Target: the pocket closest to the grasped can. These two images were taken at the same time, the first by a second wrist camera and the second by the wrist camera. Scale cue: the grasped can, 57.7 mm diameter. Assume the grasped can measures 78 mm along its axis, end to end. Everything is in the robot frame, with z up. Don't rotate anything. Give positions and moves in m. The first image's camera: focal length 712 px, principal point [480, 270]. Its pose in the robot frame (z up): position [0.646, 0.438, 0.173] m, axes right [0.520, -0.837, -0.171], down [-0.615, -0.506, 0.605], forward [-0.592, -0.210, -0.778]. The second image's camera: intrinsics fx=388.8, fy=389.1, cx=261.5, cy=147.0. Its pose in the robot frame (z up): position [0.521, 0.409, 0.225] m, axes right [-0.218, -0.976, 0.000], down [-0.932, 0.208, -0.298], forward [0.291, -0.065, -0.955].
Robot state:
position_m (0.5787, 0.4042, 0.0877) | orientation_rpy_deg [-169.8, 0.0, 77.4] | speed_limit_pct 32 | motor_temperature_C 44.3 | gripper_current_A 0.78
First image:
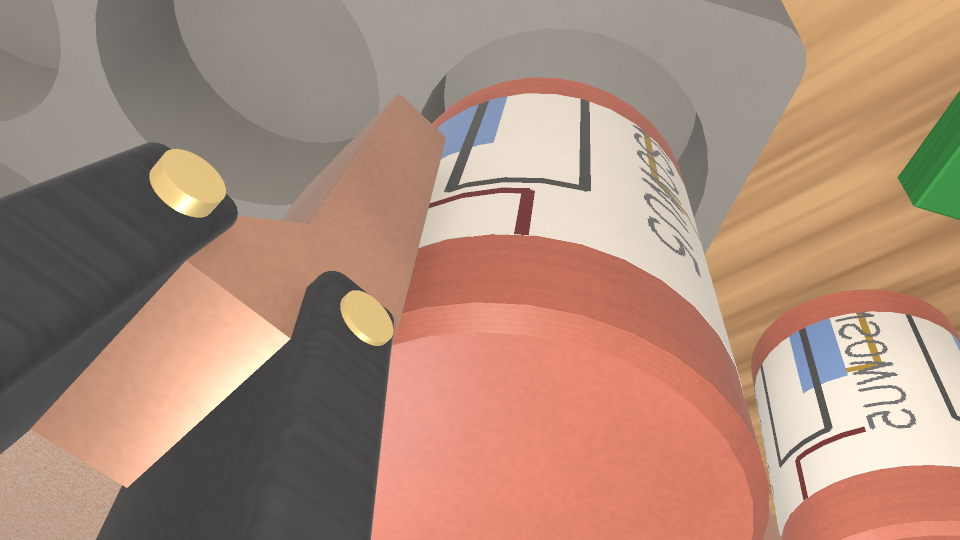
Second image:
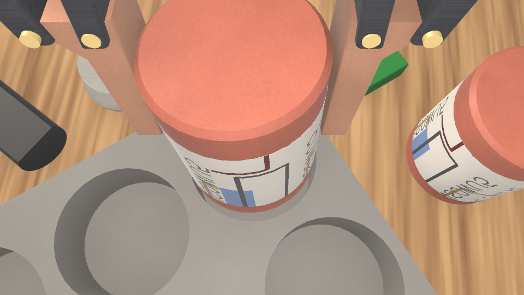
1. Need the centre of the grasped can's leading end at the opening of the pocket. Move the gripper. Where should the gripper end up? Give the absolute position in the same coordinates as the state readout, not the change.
(0.5808, 0.4034, 0.0734)

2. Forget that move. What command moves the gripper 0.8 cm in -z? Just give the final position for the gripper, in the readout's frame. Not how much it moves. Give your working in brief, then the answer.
Now at (0.5787, 0.4042, 0.0877)
Move by (0.0000, 0.0000, -0.0080)
x: 0.5787 + 0.0000 = 0.5787
y: 0.4042 + 0.0000 = 0.4042
z: 0.0877 - 0.0080 = 0.0797
Answer: (0.5787, 0.4042, 0.0797)
